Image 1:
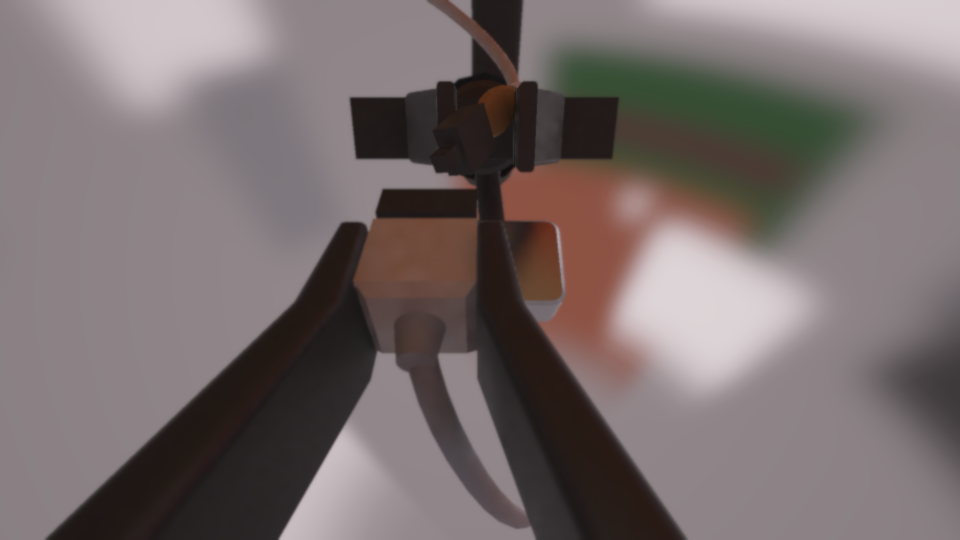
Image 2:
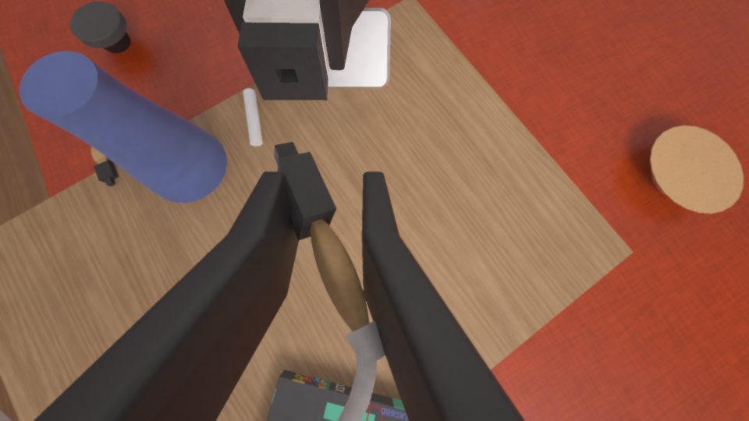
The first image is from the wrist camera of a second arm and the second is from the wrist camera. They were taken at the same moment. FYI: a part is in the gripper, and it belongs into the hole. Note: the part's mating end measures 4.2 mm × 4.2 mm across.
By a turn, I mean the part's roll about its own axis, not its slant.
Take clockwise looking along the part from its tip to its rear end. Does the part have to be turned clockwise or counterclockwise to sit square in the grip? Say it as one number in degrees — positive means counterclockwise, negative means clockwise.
-18.3

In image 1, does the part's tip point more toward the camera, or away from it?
Toward

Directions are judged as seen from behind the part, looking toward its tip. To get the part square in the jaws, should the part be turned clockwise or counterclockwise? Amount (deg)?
18.3° counterclockwise

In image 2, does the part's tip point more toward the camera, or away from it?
Away
